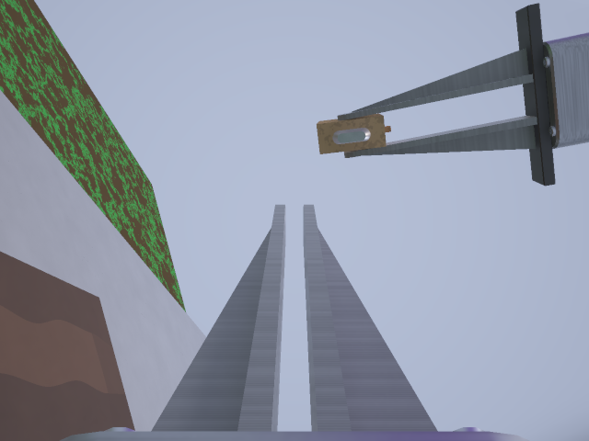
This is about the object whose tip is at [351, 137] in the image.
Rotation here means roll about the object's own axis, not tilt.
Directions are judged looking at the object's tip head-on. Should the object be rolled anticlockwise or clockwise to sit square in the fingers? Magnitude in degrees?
Anticlockwise, 4°

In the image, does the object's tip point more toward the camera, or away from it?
Toward
